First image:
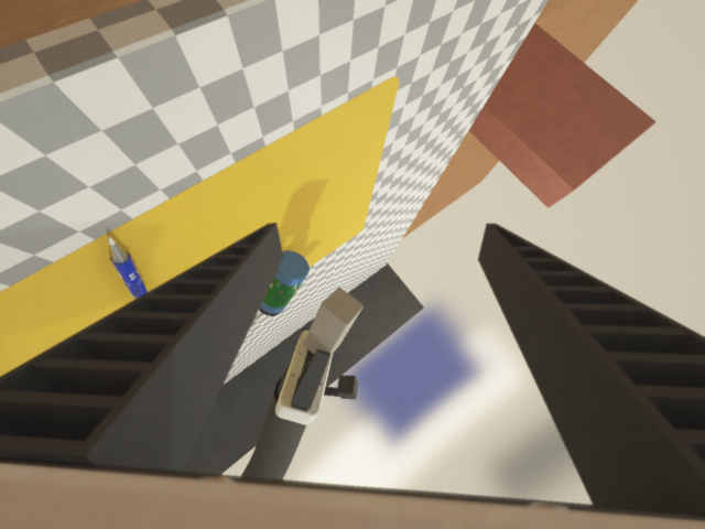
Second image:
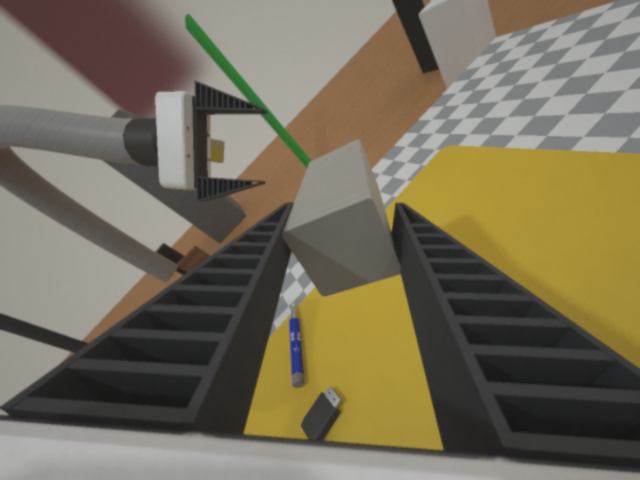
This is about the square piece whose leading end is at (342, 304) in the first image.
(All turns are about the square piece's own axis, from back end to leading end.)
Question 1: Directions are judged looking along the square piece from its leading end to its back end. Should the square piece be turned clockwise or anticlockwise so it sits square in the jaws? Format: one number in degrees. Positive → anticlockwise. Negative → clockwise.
24

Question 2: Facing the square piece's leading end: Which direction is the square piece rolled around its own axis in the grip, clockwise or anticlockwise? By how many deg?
Clockwise, 24 deg

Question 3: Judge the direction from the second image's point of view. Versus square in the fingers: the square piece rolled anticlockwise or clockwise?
Anticlockwise

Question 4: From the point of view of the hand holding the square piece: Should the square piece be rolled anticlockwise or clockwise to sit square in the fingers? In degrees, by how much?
Clockwise, 24 deg
